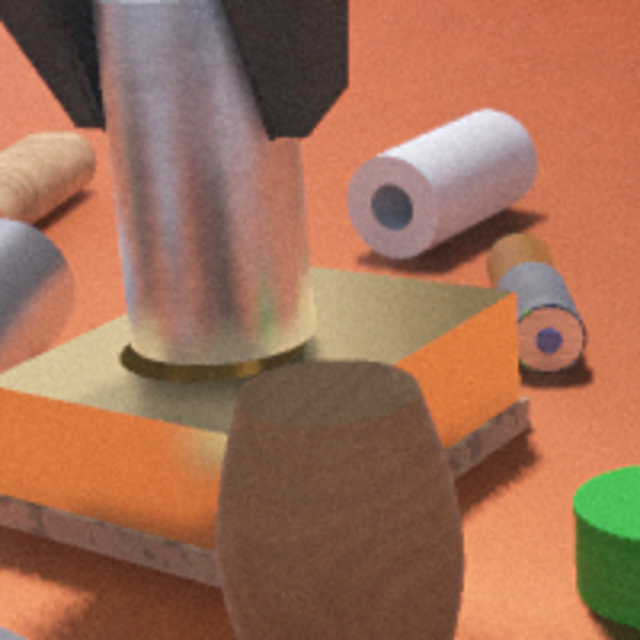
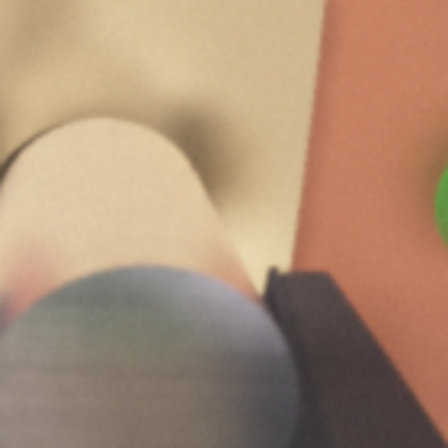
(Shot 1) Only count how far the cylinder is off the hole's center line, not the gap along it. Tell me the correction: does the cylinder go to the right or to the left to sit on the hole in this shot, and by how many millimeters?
To the left, 2.2 millimeters
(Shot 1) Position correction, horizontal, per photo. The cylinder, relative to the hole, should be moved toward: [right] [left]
Left
